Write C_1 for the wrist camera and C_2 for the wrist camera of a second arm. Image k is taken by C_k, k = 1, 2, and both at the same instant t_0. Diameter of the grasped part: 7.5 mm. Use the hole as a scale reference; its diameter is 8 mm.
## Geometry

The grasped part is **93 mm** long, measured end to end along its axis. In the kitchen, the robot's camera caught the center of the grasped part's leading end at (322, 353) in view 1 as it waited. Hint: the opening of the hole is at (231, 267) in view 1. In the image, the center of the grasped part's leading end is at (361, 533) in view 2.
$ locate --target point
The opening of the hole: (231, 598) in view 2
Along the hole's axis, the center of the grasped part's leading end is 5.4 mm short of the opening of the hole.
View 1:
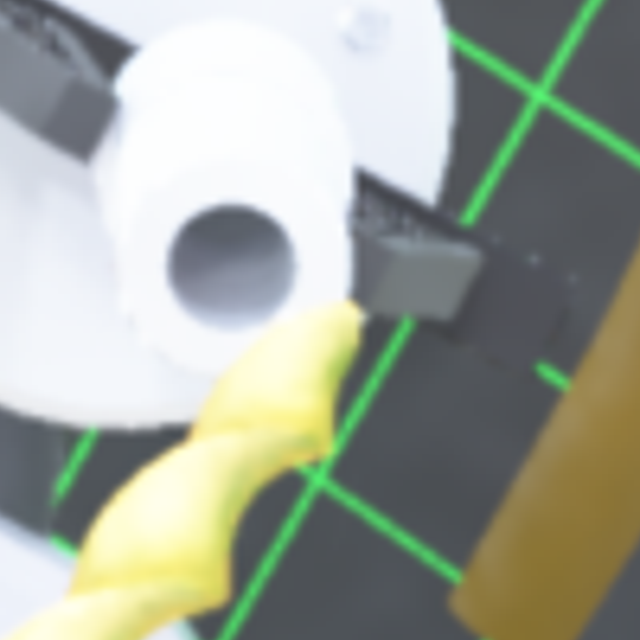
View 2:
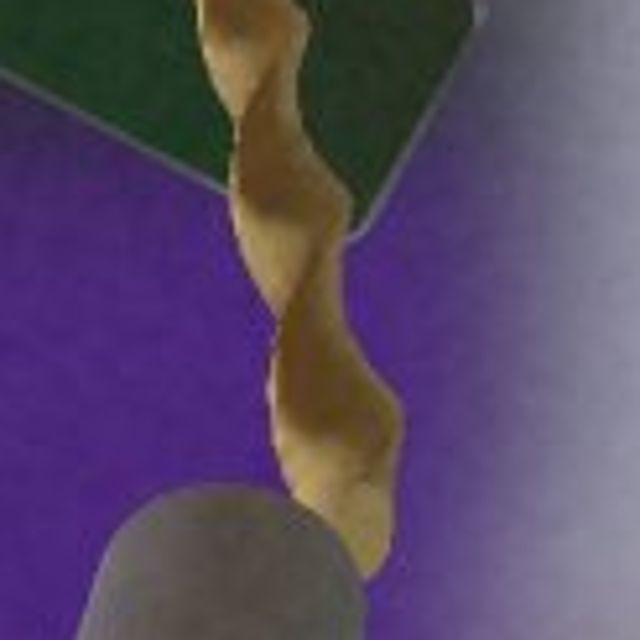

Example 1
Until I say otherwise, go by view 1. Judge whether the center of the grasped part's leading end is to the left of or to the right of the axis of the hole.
right
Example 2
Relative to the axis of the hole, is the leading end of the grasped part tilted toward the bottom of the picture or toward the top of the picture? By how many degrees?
up, 7°
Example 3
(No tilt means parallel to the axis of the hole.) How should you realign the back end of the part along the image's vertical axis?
Tilt it up
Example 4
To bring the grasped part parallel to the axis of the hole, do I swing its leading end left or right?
left
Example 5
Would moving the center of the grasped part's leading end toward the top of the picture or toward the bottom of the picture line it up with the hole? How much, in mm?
up, 3.8 mm
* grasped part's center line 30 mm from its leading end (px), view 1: (148, 577)
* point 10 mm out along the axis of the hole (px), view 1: (235, 310)
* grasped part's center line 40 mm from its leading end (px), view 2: (266, 84)
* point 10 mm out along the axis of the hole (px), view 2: (254, 500)
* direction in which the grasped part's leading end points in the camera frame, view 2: [0.19, 0.58, -0.79]
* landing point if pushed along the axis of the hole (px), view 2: (353, 587)
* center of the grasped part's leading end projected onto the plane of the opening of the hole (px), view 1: (318, 329)
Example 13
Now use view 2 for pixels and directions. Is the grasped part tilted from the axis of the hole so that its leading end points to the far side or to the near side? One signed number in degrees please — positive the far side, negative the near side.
13
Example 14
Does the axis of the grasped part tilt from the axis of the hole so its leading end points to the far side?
yes
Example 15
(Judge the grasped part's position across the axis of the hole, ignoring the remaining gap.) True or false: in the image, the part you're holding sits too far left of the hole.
False
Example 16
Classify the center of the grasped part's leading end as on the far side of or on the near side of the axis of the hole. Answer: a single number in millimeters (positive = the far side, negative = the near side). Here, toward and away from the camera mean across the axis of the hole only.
-2.0
